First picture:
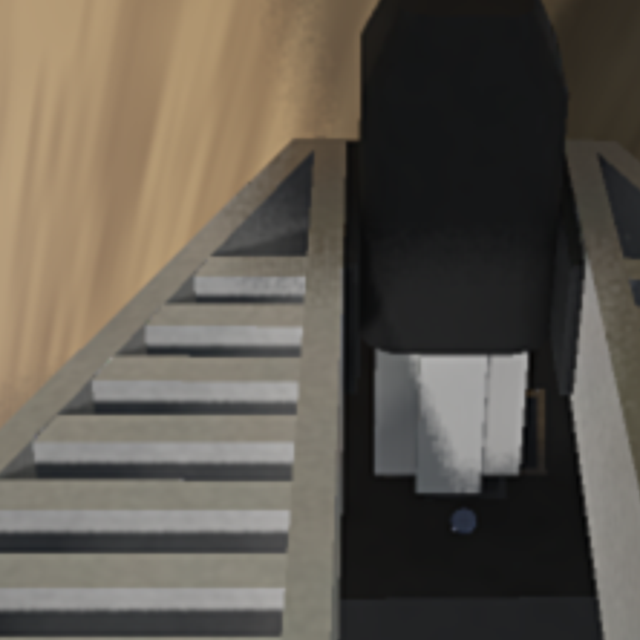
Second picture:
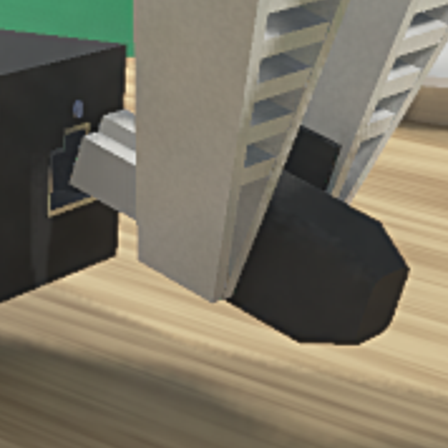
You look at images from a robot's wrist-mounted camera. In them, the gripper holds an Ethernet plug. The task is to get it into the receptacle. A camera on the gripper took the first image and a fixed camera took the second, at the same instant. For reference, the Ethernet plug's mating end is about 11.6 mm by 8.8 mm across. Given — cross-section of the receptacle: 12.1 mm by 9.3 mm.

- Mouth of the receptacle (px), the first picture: (466, 433)
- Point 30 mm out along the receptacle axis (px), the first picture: (433, 206)
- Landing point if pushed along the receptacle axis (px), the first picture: (448, 468)
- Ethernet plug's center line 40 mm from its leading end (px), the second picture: (370, 299)
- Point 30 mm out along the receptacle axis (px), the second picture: (297, 209)

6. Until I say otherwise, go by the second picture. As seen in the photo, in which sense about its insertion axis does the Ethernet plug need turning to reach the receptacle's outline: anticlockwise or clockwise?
clockwise

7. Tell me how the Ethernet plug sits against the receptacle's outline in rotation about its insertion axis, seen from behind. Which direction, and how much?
Counterclockwise, 4 degrees
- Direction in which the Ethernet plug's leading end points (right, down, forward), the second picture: [-0.74, -0.41, 0.53]
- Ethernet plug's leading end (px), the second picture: (101, 150)

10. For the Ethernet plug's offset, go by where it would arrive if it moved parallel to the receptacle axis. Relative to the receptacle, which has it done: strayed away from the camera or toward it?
away

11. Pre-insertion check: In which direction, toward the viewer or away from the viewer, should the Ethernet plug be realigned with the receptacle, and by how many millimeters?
Toward the viewer, 1 mm

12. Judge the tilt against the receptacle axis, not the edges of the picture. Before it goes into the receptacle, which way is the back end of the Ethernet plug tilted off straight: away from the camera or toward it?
The back end is tilted 2° toward the camera.

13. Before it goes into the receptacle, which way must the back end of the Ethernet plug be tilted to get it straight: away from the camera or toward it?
The back end must be tilted 2° away from the camera.
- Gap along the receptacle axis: 3 mm

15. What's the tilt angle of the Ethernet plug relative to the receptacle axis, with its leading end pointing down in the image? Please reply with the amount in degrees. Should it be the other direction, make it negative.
-18
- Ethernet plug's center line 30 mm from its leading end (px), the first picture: (458, 133)
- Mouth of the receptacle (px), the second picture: (74, 175)
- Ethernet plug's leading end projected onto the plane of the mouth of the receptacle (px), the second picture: (80, 147)
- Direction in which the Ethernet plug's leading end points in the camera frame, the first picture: [-0.03, 0.83, 0.56]

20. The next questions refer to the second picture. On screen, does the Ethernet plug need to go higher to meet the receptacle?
No

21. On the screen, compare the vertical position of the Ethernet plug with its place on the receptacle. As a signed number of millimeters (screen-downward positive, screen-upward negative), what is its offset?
-4 mm
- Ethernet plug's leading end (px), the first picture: (445, 449)

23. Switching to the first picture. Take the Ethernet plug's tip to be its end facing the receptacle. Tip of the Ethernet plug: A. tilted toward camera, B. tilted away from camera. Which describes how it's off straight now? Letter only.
A

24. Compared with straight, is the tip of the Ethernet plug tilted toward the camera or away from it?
The tip is tilted 16° toward the camera.

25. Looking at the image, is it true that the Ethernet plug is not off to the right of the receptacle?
Yes

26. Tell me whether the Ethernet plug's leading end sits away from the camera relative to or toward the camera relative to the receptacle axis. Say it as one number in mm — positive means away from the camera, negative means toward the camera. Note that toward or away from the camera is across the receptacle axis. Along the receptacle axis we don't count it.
-3

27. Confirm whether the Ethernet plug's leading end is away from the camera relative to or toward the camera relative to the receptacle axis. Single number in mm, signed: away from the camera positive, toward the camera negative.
-3
